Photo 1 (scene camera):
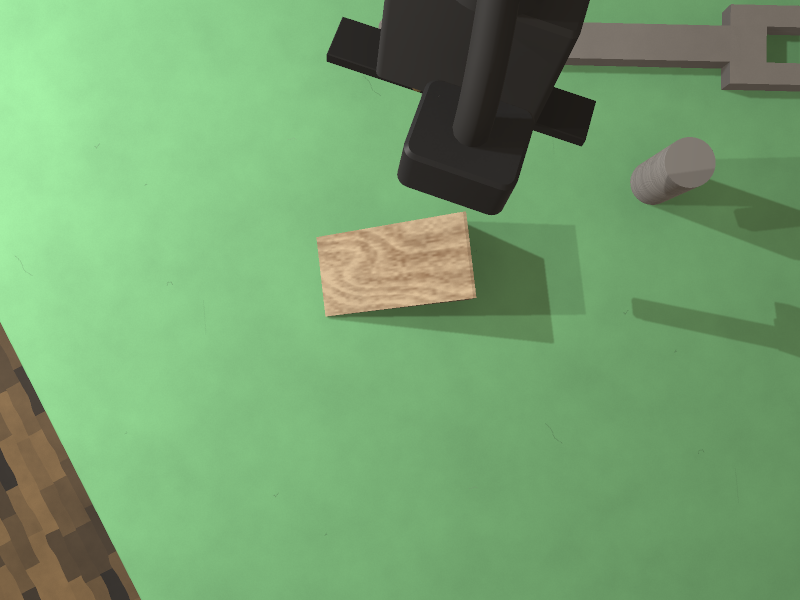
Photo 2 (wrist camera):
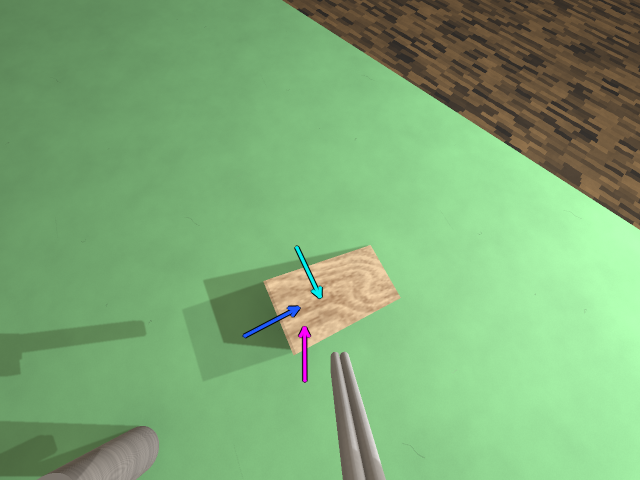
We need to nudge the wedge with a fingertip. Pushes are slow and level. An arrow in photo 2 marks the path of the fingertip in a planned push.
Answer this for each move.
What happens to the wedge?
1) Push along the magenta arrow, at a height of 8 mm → It slides, and turns clockwise by about 15° (seen from above).
